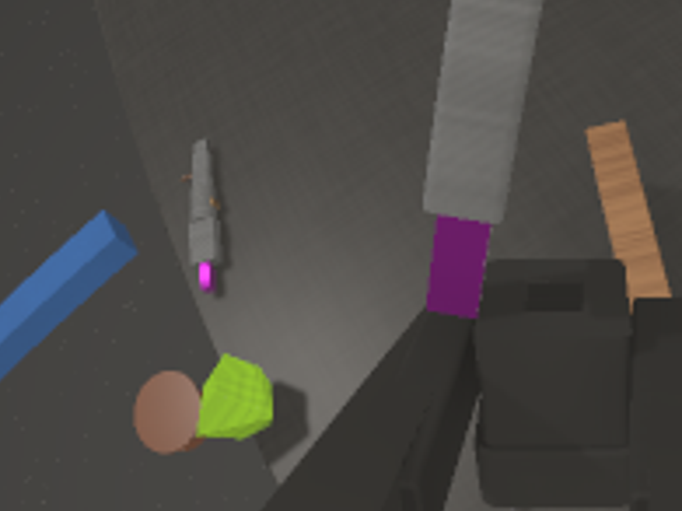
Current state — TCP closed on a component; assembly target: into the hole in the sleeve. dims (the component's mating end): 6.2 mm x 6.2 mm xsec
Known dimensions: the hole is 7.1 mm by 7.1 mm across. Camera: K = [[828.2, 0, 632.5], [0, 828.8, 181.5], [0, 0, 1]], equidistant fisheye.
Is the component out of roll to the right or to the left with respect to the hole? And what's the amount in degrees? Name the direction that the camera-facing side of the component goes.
Unclear from this view: probably between 24° left and 7° right. A closer look or another angle would help.
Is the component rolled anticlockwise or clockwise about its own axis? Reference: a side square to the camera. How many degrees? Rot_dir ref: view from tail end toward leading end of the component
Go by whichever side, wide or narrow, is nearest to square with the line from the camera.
Can't tell exactly from this view: somewhere between 15° clockwise and 16° anticlockwise. I'd look again from closer, or from another side.
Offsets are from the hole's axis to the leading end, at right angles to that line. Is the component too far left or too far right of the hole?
left
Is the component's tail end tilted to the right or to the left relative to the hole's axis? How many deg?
11° right
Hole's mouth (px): [553, 295]
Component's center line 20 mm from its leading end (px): [475, 151]
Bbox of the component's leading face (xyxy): [425, 284, 481, 319]
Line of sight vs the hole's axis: 58°
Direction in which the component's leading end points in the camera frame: [-0.21, 0.90, 0.38]
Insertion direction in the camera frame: [-0.02, 0.91, 0.41]
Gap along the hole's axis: 0.8 mm
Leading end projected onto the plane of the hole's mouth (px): [454, 306]
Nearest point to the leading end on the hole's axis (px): [553, 290]
